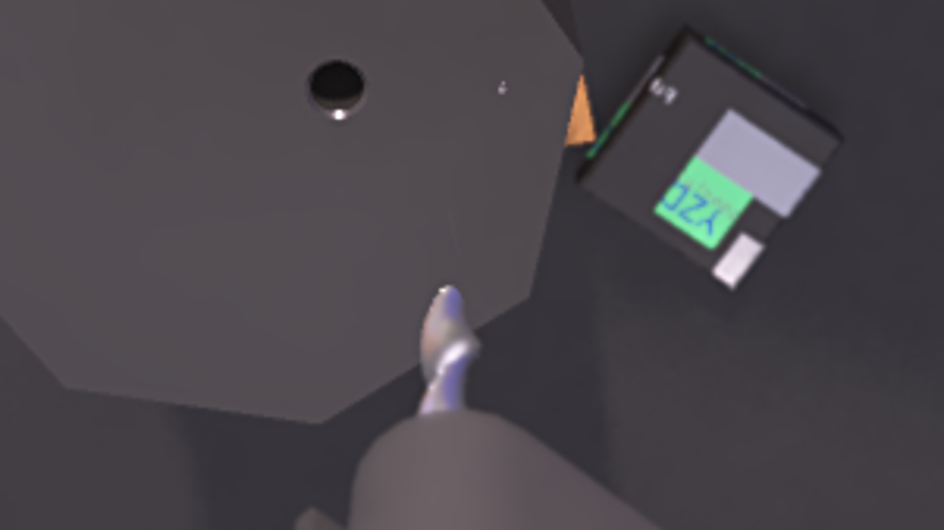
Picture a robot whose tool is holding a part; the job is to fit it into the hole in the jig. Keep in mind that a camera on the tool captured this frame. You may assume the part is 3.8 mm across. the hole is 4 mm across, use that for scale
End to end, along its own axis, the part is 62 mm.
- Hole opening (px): (336,89)
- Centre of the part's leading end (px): (452,311)
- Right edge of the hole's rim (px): (363,89)
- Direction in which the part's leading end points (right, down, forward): [-0.02, -0.46, 0.89]
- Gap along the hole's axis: 30.3 mm
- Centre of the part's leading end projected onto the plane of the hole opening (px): (442,119)

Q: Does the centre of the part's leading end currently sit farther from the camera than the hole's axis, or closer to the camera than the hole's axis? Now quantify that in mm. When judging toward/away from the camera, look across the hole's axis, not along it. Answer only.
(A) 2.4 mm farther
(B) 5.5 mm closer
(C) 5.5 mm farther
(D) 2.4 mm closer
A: A

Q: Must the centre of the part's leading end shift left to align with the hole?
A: Yes

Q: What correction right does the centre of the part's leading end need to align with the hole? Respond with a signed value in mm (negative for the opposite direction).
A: -8.1

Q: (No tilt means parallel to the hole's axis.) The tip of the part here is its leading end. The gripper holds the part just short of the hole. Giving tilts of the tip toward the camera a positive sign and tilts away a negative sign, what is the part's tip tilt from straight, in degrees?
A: +3°

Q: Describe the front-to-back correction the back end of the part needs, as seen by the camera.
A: Leaning toward the camera

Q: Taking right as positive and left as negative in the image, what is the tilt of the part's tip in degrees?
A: 2°

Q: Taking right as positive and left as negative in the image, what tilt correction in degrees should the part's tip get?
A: -2°
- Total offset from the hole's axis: 8.4 mm
